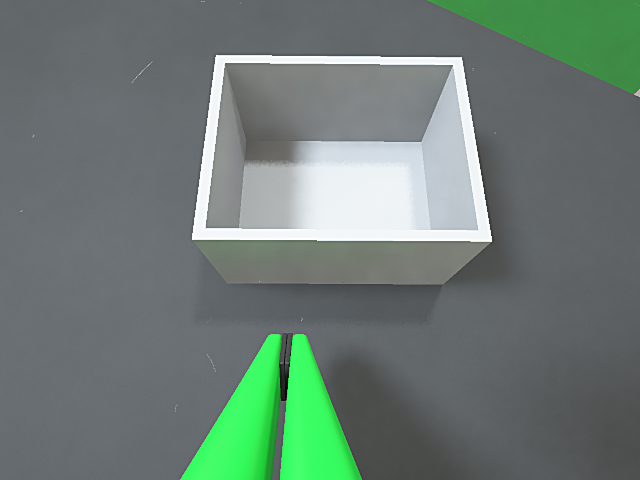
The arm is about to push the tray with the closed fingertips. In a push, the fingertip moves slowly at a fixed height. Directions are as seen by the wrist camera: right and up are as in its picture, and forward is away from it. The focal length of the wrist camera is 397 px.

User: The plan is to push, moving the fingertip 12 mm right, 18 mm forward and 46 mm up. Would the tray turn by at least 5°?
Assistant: No

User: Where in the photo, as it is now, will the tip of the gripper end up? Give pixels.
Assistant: (323, 221)

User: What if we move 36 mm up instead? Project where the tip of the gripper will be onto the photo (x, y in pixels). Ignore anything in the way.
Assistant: (288, 249)

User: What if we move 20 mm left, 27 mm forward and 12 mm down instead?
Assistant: (246, 360)
